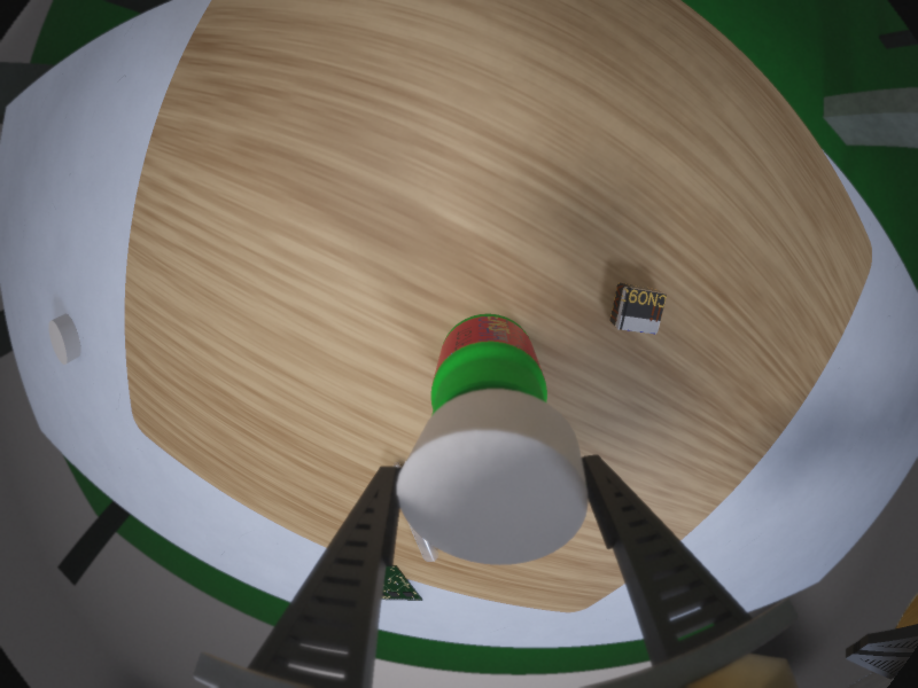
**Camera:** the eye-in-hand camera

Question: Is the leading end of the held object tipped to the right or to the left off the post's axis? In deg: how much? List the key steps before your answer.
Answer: Leading end at (498, 461)
10 mm back along its center line: (494, 485)
If it were straight, that would be at (499, 488)
The difference has a component of 5.4 px to the left
At about 4.14 px/mm, that's 5.4 / 4.14 = 1.3 mm
Its tail end leans asin(1.3 / 10) = 7° that way, so its leading end points to the right
=> right, 7°

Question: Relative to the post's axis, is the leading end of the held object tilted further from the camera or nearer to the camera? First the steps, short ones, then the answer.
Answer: Leading end at (498, 461)
10 mm back along its center line: (494, 485)
If it were straight, that would be at (499, 488)
The difference has a component of 2.2 px nearer to the camera
At about 2.79 px/mm, that's 2.2 / 2.79 = 0.8 mm
Its tail end leans asin(0.8 / 10) = 5° that way, so its leading end points further from the camera
=> further

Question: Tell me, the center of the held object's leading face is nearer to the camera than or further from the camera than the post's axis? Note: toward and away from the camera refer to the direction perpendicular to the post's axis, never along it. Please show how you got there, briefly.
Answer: Leading end at (498, 461), post at (490, 436)
Gap along the axis ≈ 13.3 mm
Pushed straight on, it lands at (496, 431)
Its miss has a component of 4.1 px nearer to the camera
Scale that way ≈ 2.64 px/mm
Offset = 4.1 / 2.64 = 1.6 mm
=> nearer

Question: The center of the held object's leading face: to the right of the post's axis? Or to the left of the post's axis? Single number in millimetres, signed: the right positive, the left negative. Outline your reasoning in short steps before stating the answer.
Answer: Leading end at (498, 461), post at (490, 436)
Gap along the axis ≈ 13.3 mm
Pushed straight on, it lands at (496, 431)
Its miss has a component of 5.8 px to the right
Scale that way ≈ 3.35 px/mm
Offset = 5.8 / 3.35 = 1.7 mm
=> 1.7
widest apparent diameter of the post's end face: 118 px
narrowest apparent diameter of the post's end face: 93 px
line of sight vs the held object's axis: 38°
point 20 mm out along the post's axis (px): (492, 483)
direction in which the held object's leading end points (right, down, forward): [0.19, -0.31, 0.93]
